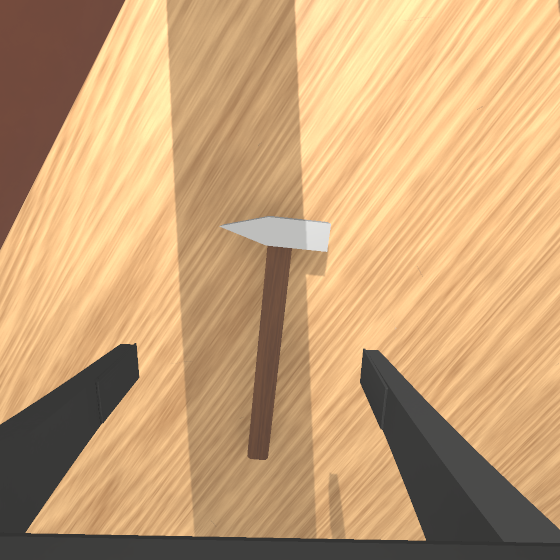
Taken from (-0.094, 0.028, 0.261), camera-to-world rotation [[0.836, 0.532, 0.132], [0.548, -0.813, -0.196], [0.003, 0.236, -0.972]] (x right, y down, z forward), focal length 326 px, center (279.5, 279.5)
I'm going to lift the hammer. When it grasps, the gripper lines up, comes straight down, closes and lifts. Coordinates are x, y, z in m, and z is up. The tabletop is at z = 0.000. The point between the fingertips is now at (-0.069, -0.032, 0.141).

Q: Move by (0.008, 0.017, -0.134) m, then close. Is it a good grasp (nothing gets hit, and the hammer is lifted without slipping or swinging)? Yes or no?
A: Yes
